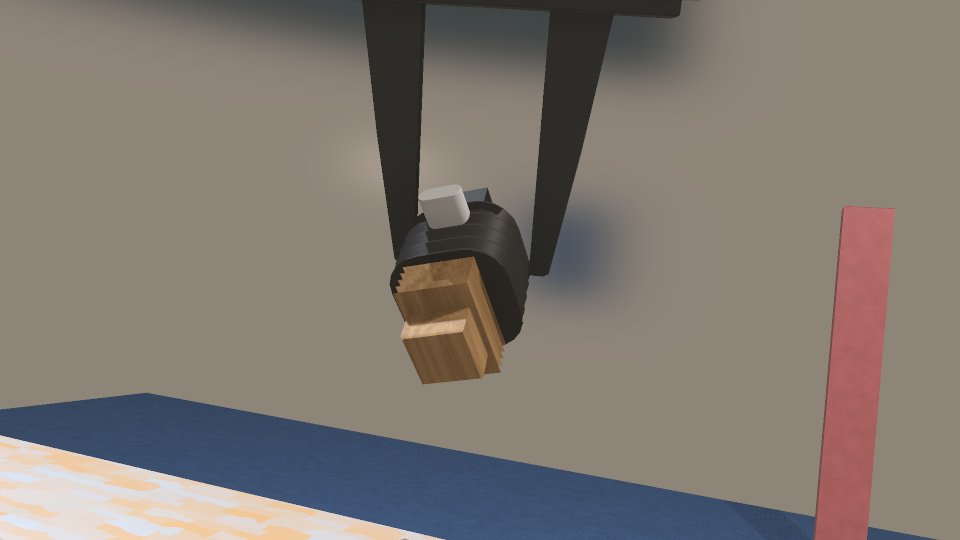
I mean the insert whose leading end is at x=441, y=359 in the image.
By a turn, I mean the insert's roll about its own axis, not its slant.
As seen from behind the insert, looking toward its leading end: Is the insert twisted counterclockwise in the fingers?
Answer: No
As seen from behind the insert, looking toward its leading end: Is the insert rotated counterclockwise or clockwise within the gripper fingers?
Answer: Clockwise
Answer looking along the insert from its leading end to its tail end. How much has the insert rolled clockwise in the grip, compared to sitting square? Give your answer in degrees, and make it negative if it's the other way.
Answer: -17
